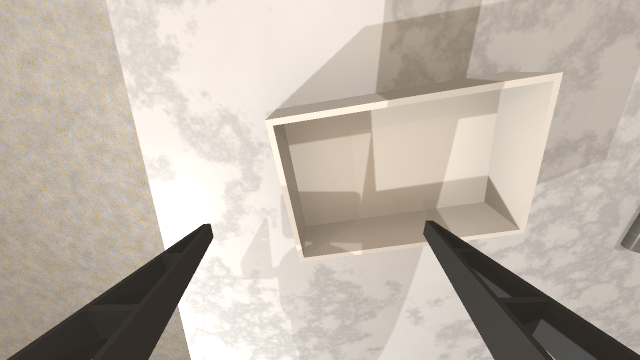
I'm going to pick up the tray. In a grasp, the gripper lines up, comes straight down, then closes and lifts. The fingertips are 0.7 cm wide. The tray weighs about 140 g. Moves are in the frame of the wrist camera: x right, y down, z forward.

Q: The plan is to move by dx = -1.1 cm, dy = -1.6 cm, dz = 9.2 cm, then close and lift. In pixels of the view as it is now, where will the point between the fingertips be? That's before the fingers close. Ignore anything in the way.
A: [306, 187]

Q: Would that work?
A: Yes.
